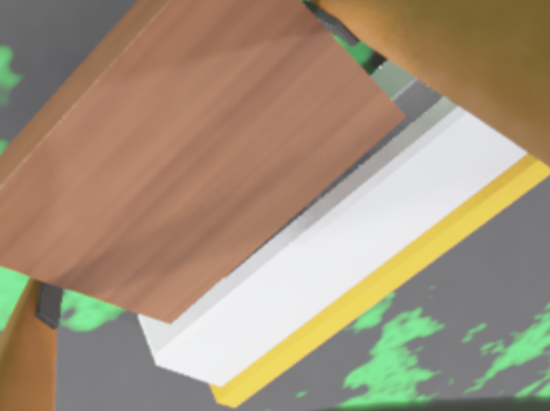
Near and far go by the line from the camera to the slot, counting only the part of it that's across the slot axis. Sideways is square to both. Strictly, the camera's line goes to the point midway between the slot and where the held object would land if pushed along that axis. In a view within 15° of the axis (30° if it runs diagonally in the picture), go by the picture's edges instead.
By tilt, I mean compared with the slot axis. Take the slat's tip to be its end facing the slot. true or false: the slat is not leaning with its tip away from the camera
false

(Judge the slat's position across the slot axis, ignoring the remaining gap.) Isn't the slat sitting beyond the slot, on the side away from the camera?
Yes

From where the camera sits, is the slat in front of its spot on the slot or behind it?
behind

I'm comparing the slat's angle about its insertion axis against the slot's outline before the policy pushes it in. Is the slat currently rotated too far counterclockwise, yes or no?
Yes.

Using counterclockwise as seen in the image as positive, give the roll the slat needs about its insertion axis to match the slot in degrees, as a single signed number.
-2

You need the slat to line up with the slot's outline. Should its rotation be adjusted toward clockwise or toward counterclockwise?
It should be adjusted toward clockwise.

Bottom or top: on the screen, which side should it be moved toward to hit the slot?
top

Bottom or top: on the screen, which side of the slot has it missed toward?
bottom
